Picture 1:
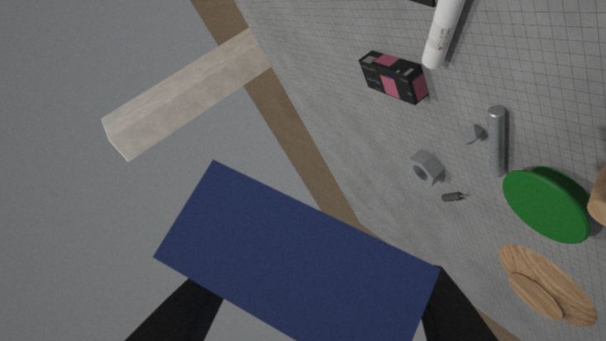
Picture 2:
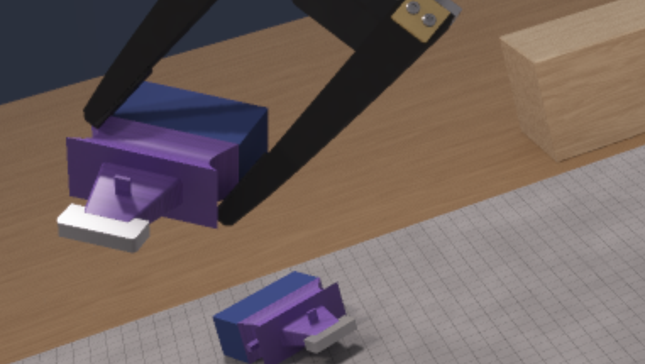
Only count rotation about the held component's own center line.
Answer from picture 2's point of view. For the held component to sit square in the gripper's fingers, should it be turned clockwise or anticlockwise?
clockwise
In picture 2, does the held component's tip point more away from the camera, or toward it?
toward
